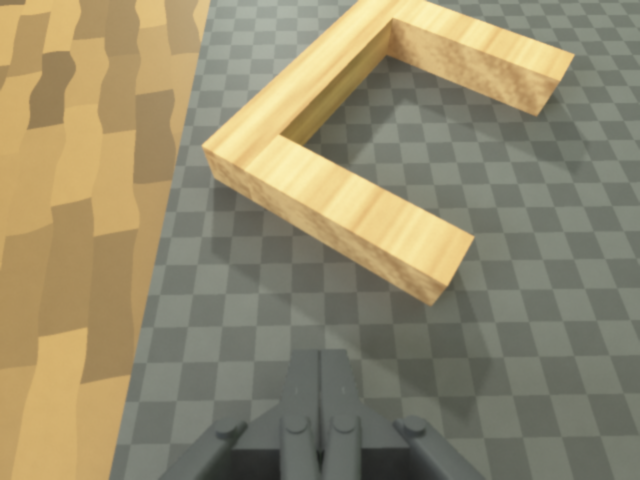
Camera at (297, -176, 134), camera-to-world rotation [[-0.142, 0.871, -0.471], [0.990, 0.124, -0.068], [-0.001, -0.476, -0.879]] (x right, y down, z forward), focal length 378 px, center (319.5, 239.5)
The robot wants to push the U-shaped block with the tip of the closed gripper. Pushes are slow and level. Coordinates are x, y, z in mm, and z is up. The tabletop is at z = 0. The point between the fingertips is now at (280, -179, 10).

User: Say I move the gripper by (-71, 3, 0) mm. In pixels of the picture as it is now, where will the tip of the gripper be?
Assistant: (352, 194)

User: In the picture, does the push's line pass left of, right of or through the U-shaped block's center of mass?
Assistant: Through it

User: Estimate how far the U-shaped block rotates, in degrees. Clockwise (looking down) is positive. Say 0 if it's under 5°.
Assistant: 0
